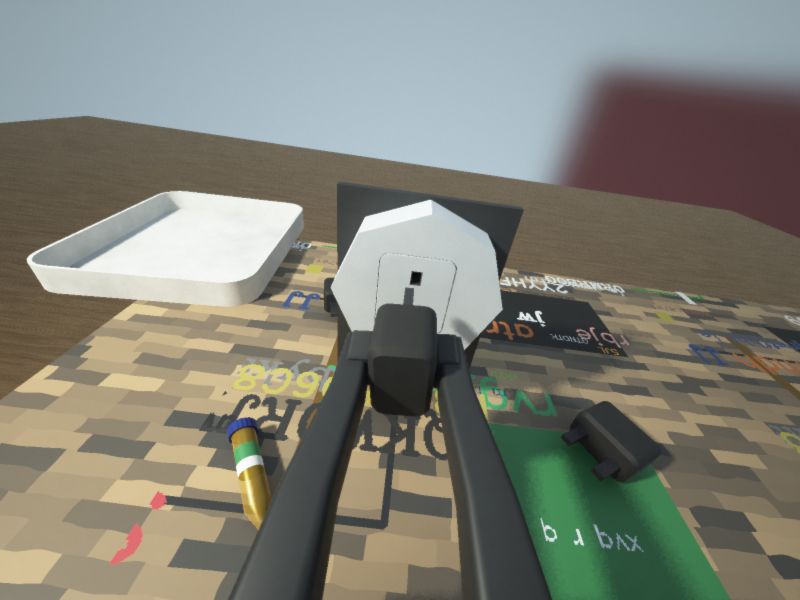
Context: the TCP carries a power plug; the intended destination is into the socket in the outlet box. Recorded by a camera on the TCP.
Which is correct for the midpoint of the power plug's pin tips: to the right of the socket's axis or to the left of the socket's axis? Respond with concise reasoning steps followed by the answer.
Leading end at (408, 311), socket at (413, 297)
Gap along the axis ≈ 11.3 mm
Pushed straight in, it lands at (409, 297)
Its miss has a component of 3.7 px to the left
Scale that way ≈ 2.0 px/mm
Offset = 3.7 / 2.0 = 1.8 mm
Answer: left
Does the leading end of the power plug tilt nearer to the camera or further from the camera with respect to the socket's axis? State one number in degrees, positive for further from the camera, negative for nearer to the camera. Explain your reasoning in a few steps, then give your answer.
If it were straight, the power plug would be seen about 36° from end-on
It's seen about 41° from end-on
Its tail end leans 41 - 36 = 5° further from the camera, so its leading end points nearer to the camera
Answer: -5
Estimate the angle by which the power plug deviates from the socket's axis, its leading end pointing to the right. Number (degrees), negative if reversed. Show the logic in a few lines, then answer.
Leading end at (408, 311)
30 mm back along its center line: (403, 360)
If it were straight, that would be at (405, 356)
The difference has a component of 2.0 px to the left
At about 2.54 px/mm, that's 2.0 / 2.54 = 0.8 mm
Its tail end leans asin(0.8 / 30) = 2° that way, so its leading end points to the right
Answer: 2
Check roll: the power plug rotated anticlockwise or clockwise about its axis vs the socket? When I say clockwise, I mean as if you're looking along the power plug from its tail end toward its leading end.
anticlockwise
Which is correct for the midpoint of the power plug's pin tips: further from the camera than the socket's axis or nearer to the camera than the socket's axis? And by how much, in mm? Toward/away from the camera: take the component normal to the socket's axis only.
0.4 mm further
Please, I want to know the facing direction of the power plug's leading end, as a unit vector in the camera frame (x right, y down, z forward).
[0.07, -0.63, 0.78]
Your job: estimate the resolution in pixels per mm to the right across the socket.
2.0
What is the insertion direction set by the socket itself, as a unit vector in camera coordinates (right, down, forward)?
[0.04, -0.57, 0.82]
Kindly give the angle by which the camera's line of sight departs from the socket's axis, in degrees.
34
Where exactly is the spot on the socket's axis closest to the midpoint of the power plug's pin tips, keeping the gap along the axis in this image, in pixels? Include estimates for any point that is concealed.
(412, 310)
